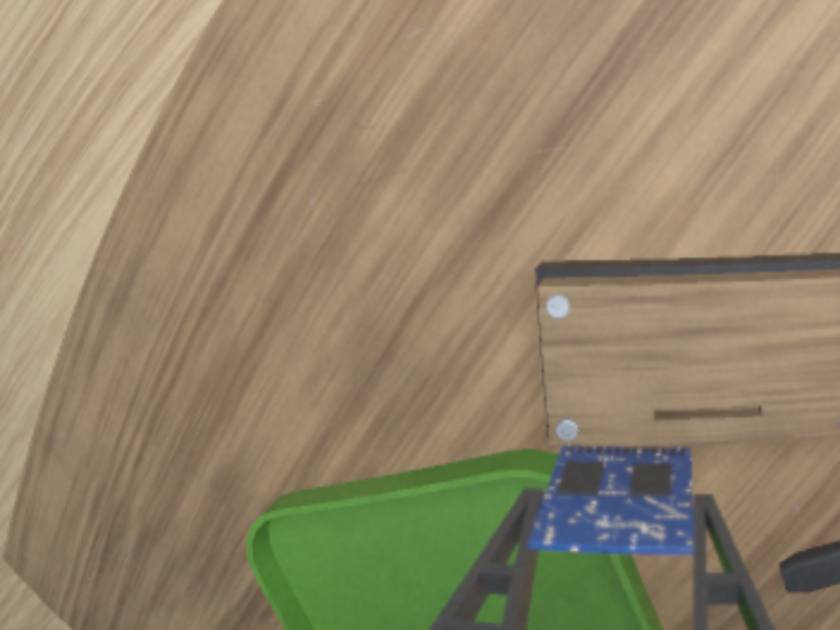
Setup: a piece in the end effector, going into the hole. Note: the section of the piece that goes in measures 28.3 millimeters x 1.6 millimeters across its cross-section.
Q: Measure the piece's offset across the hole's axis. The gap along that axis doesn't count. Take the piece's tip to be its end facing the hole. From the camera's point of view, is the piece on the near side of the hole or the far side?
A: The near side.
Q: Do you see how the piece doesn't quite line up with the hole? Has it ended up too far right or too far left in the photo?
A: It's ended up too far left.
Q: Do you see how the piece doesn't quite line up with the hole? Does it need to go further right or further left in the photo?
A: It needs to go further right.
